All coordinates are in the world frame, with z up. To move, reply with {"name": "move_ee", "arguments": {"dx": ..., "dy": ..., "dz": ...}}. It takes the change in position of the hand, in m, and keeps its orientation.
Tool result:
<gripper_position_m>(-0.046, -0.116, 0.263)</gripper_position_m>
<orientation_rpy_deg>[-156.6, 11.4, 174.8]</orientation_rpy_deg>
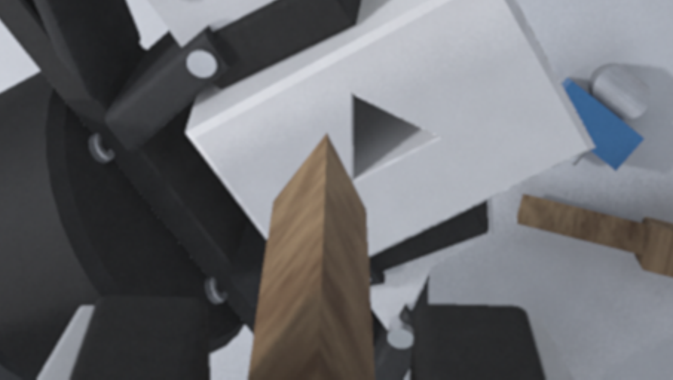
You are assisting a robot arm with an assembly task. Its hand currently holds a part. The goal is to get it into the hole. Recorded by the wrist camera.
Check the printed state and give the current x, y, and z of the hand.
(-0.046, -0.116, 0.263)
